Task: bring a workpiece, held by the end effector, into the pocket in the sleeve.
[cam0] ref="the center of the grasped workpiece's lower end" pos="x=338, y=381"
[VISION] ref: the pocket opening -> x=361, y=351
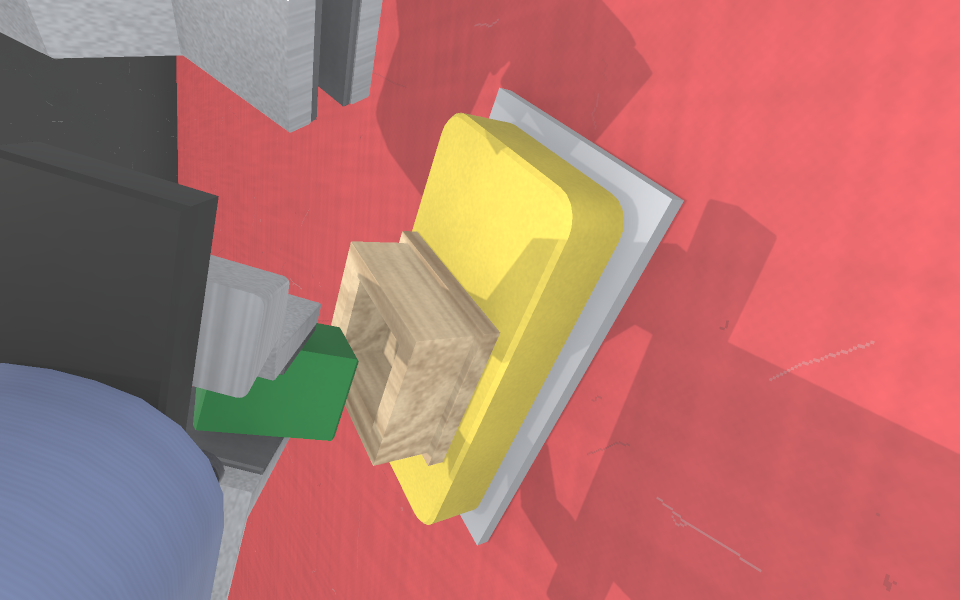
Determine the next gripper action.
Swing the workpiece's tail end 15° toward the bottom of the picture and 4° toward the viewer, pivoting on its leading end. Twist it 18° clockwise, as seen from its tail end. Move the workpiece 6 mm toward the top of the picture and 2 mm toward the viewer. Then guide it straight in.
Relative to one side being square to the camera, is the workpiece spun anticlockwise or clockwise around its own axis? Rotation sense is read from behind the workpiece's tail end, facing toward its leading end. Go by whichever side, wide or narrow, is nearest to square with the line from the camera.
clockwise
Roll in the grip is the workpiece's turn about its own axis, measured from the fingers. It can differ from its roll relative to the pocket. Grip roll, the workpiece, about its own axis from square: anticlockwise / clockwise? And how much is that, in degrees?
anticlockwise, 8°
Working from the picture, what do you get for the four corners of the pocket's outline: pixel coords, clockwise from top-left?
x=354, y=279, x=395, y=345, x=369, y=425, x=335, y=356
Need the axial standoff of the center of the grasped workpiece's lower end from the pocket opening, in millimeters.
5 mm
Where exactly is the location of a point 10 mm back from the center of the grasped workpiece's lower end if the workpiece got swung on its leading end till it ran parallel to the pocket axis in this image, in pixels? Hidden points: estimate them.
x=289, y=388
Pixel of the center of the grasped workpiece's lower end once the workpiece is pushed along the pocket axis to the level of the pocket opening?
x=360, y=378
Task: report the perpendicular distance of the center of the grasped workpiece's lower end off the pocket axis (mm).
6 mm
